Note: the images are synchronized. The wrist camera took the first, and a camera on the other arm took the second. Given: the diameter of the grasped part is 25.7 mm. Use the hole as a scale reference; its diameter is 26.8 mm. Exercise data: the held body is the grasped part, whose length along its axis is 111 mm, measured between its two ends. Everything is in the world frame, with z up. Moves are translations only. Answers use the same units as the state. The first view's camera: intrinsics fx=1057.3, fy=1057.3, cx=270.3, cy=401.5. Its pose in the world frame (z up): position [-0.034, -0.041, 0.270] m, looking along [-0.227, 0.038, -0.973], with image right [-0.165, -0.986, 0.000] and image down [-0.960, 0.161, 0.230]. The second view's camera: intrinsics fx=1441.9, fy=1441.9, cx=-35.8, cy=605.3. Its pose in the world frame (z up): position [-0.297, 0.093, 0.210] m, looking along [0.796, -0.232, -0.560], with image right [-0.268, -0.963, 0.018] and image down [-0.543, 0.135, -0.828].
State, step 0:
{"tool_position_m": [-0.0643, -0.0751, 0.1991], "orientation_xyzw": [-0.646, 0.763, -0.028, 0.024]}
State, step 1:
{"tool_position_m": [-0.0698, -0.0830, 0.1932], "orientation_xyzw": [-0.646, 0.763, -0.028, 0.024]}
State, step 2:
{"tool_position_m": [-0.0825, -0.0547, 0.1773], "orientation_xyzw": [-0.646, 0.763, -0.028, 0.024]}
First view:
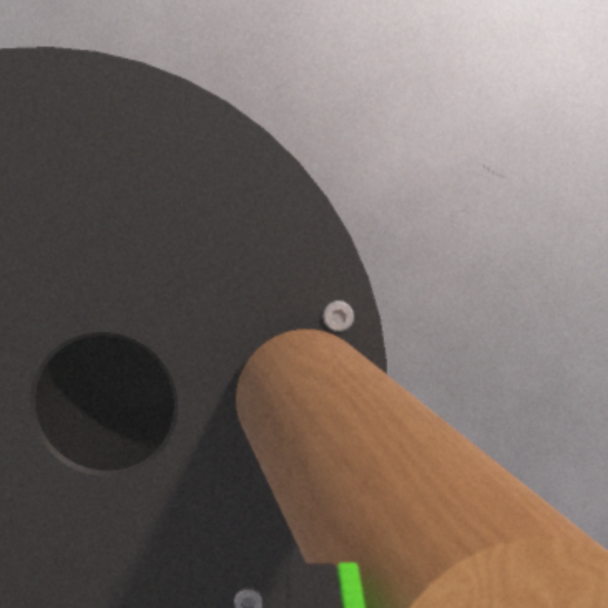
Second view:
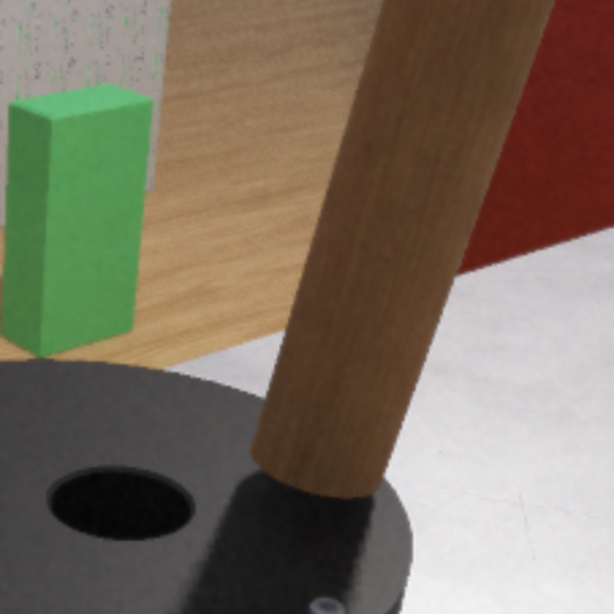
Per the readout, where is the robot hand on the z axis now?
0.1773
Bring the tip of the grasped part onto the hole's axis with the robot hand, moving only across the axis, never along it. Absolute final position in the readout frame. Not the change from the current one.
[-0.0789, -0.0165, 0.1773]
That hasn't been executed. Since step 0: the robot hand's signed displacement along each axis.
[-0.0182, 0.0204, -0.0218]
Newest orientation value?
[-0.646, 0.763, -0.028, 0.024]
